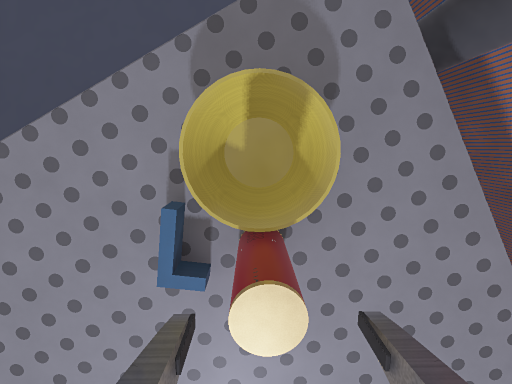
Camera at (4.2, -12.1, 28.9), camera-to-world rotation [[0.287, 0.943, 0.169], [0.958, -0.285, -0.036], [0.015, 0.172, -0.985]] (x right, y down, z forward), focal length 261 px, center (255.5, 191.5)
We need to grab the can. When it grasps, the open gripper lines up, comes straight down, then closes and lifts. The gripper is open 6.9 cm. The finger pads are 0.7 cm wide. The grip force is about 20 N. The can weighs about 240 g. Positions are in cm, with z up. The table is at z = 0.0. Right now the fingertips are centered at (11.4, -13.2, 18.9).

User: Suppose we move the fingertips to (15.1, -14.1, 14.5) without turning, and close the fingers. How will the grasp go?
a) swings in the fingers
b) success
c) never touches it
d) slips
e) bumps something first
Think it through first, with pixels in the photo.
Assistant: Open fingertips: (217, 328) and (328, 326)
Their height above the table: 14.5 cm
Way in: clear.
Between the pads: nothing. They close 1.1 cm short of it.
Answer: c

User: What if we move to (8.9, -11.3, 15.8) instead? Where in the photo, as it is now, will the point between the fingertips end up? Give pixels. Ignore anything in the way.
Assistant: (294, 229)

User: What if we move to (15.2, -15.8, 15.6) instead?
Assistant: (247, 350)
